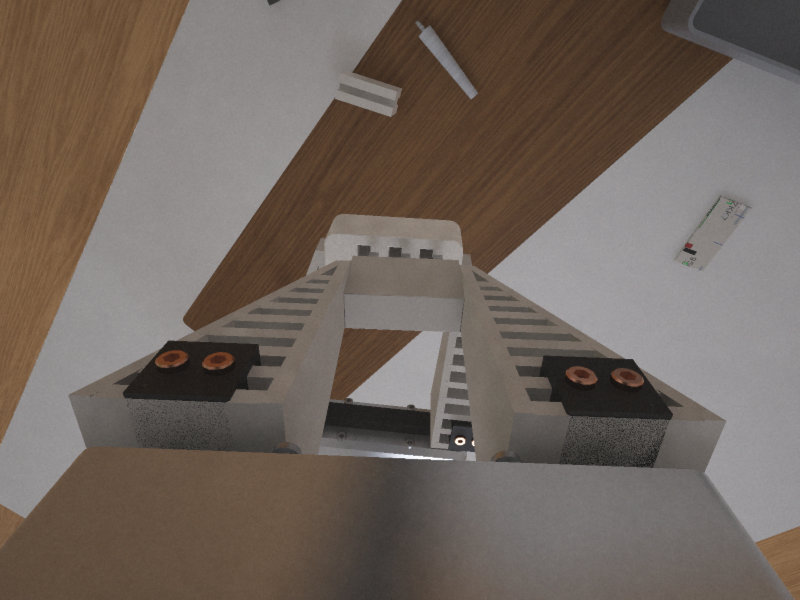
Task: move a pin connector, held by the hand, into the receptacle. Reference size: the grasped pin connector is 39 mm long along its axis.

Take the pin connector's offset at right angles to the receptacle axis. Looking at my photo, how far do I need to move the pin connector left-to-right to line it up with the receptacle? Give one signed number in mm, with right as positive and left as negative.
-4 mm
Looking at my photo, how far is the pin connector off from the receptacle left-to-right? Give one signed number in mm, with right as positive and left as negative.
+4 mm
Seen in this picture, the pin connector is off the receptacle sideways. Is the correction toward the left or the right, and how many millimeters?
Toward the left, 4 mm
